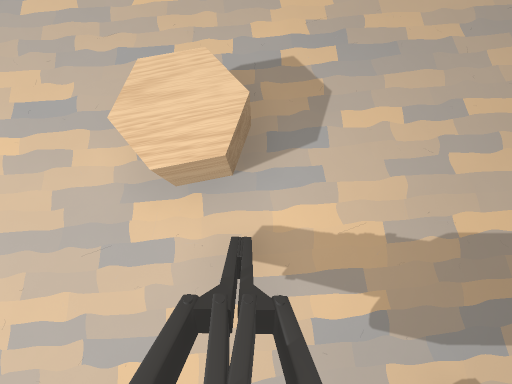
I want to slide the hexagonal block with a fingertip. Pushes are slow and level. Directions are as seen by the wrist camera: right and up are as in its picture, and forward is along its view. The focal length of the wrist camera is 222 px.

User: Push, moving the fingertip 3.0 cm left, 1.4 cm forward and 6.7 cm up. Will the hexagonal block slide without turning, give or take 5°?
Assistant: Yes
